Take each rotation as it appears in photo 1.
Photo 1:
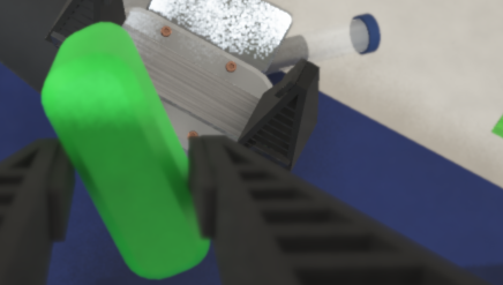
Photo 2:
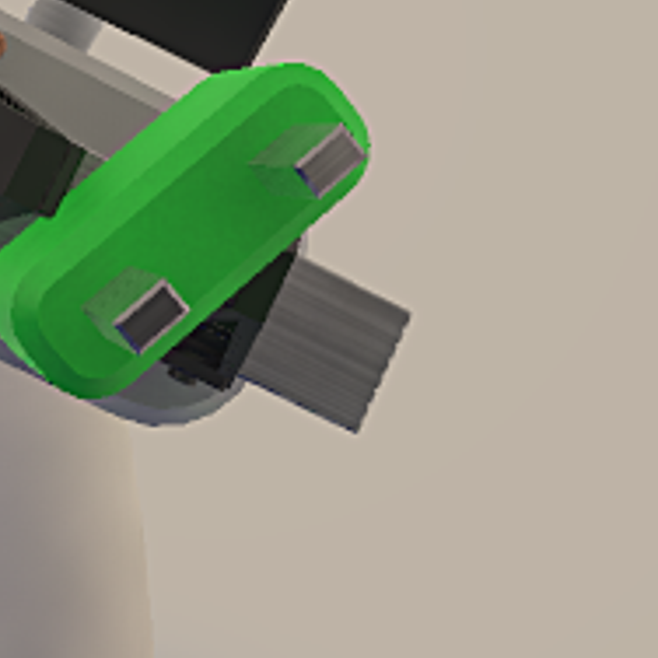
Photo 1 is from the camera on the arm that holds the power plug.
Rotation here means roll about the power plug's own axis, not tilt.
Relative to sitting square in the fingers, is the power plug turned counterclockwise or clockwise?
Counterclockwise
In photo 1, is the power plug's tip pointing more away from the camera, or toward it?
Away
